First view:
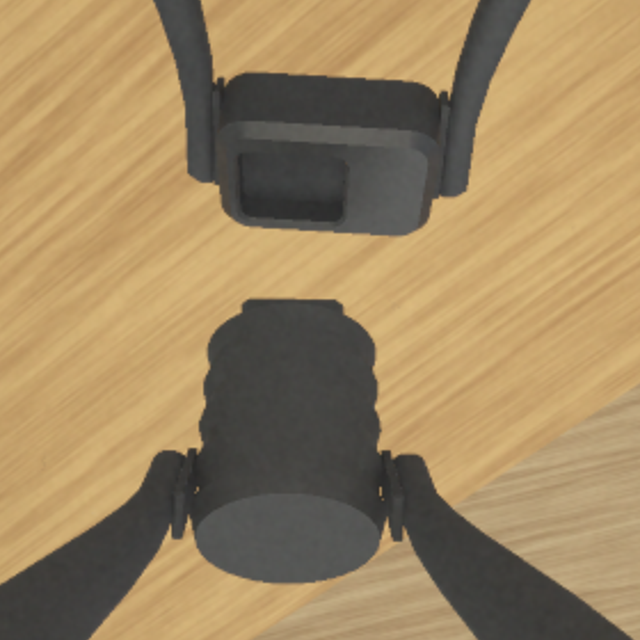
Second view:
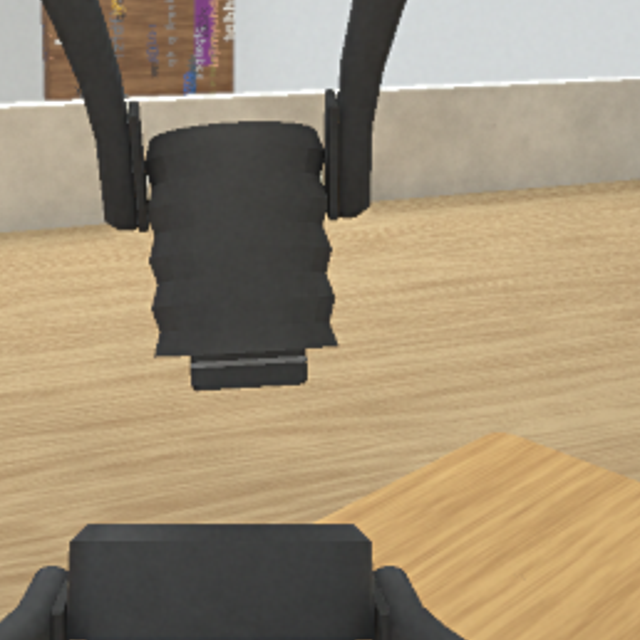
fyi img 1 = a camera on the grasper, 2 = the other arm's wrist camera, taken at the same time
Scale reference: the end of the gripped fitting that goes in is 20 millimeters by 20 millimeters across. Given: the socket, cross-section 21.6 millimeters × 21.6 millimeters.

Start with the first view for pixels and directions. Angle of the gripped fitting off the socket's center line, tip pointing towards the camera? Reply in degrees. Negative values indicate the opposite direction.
-11
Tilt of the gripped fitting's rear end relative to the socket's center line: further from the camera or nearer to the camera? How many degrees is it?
nearer, 11 deg
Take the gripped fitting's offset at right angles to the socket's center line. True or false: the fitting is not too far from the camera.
False
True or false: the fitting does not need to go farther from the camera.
True
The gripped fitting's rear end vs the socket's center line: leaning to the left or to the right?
right
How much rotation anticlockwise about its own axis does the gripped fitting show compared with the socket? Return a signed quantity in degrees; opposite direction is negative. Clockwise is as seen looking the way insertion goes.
0
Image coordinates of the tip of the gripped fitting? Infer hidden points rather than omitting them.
(292, 331)
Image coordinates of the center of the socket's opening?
(291, 191)
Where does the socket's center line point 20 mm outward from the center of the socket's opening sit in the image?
(283, 272)
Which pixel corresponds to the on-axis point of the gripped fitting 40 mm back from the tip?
(288, 513)
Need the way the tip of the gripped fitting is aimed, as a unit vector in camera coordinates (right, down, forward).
[-0.01, -0.61, 0.79]
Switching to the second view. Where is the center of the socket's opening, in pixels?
(265, 526)
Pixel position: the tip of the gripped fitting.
(248, 385)
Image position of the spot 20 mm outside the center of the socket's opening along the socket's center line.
(263, 400)
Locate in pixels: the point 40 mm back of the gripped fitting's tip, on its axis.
(234, 164)
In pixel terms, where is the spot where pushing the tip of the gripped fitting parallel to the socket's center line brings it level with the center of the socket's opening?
(249, 528)
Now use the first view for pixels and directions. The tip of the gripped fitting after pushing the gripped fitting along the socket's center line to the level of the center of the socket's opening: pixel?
(301, 232)
